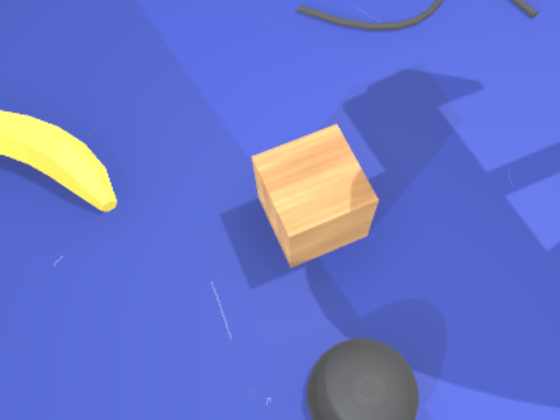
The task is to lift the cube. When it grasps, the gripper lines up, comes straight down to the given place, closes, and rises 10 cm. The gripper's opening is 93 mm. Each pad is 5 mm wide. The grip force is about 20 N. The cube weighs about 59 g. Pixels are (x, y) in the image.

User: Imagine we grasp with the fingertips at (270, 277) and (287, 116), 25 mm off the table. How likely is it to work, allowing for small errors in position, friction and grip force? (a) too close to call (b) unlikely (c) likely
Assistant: a
